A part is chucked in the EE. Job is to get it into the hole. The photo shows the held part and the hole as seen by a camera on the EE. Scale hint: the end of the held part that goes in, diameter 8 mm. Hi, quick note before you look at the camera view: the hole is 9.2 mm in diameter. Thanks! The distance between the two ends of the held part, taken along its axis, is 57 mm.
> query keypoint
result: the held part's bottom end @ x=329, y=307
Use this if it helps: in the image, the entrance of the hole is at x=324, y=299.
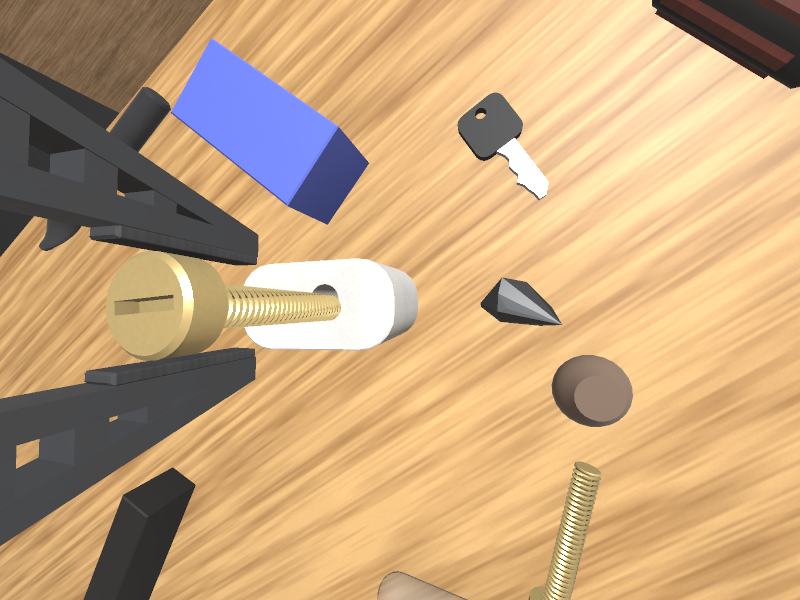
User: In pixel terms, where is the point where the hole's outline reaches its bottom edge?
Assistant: x=325, y=314

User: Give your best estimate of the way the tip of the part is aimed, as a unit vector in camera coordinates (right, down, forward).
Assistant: [0.26, 0.03, 0.97]

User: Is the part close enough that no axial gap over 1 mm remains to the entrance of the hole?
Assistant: Yes

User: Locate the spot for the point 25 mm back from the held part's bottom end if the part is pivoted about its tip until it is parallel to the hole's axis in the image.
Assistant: x=280, y=310

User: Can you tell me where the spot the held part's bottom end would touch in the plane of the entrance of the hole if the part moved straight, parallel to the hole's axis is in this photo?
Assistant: x=329, y=307

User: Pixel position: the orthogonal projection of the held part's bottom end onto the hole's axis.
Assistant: x=324, y=299

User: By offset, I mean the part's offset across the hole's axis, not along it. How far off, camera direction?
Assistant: 2 mm too close to the camera.

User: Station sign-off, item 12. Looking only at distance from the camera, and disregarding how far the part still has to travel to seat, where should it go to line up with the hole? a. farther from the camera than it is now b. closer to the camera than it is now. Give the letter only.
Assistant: a

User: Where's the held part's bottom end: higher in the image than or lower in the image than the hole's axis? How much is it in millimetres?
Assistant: 3 mm lower

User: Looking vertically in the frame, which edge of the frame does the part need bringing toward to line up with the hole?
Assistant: The top edge

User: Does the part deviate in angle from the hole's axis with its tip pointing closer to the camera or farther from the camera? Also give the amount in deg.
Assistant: 0.2° farther
